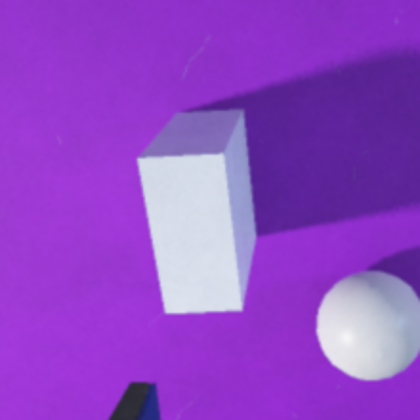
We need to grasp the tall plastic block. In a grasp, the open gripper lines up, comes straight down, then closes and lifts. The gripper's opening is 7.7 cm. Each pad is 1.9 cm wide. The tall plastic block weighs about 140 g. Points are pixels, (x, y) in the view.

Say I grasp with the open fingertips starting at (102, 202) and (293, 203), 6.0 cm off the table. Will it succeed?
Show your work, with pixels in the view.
Way in: clear.
The fingers overlap it by 1.7 cm from their tips.
Width at the pads: 3.2 cm
Once gripped, the pads press on it head-on.
Weight: about 140 g
Center of mass: (207, 204), 0.9 cm horizontally from the middle of where it's gripped
The pads can hold that.
Answer: Yes.
